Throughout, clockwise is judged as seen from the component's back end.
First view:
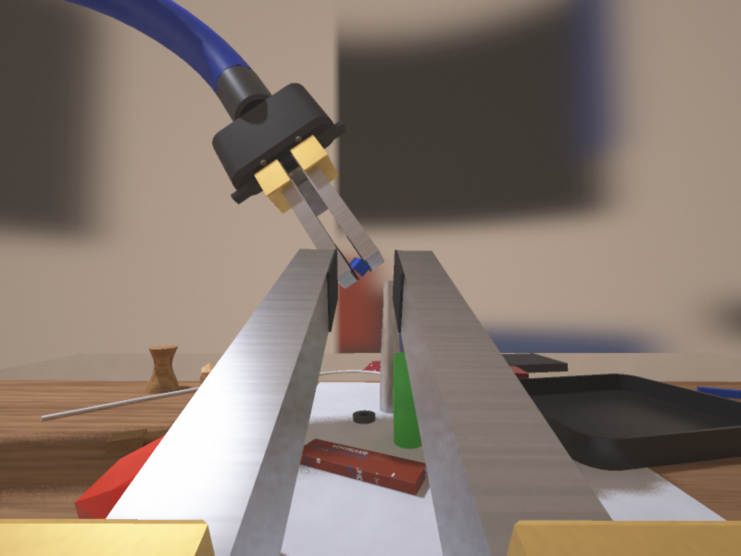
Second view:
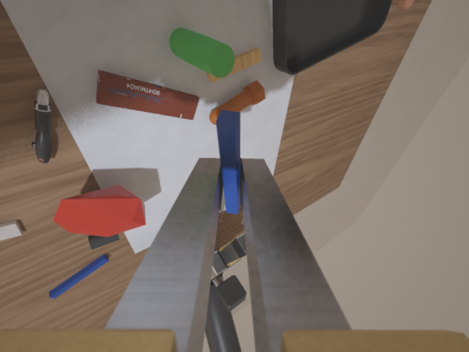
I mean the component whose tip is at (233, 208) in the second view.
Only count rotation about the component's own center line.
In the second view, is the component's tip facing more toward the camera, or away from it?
away
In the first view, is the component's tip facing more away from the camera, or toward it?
toward
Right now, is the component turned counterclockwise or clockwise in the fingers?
clockwise
